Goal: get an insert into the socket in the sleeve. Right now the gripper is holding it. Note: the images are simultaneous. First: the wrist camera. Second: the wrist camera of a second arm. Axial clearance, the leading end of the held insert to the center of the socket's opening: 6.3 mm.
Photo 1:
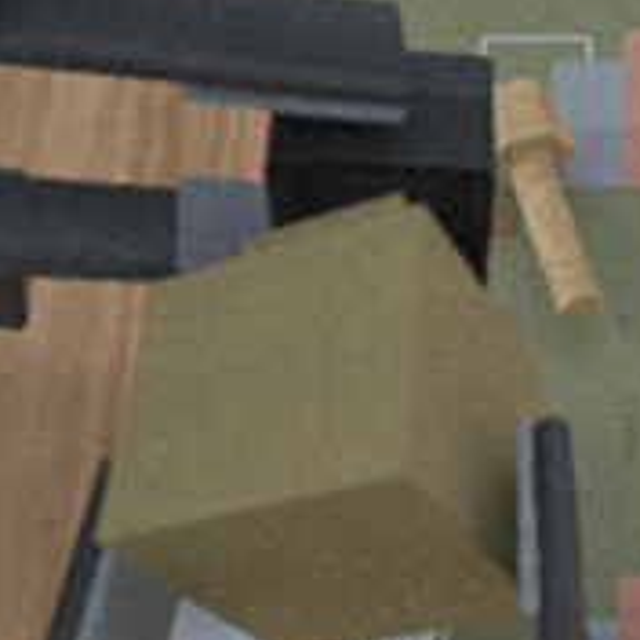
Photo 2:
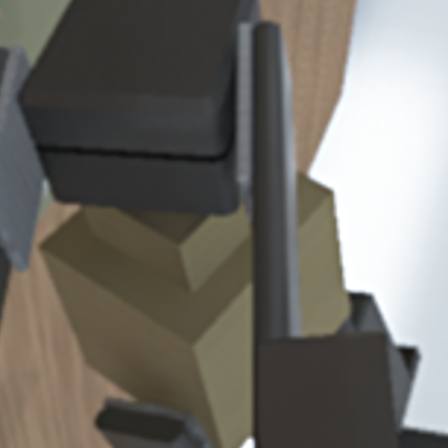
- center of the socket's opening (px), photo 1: (383, 240)
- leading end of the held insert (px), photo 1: (365, 268)
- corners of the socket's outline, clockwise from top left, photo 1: (275, 168), (483, 178), (474, 300), (294, 294)
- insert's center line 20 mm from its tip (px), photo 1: (354, 384)
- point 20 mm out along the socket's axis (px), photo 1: (377, 353)
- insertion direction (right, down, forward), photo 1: [-0.04, -0.86, 0.51]
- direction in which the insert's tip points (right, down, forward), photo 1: [-0.02, -0.85, 0.53]
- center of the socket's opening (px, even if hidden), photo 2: (167, 138)
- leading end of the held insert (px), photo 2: (176, 173)
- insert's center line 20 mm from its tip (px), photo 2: (195, 247)
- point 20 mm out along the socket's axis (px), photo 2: (185, 213)
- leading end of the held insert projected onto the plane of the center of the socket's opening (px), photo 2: (170, 148)
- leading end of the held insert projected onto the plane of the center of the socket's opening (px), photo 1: (367, 234)
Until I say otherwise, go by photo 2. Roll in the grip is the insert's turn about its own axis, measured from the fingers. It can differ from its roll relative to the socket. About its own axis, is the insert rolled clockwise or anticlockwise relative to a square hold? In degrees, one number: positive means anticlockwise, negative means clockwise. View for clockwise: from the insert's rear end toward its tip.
17
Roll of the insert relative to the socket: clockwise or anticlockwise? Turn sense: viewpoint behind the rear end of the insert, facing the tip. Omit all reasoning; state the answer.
anticlockwise
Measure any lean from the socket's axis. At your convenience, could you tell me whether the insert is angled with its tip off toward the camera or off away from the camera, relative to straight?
Away
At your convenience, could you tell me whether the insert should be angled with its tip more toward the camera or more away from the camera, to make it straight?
Toward
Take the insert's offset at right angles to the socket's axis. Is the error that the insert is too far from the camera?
No
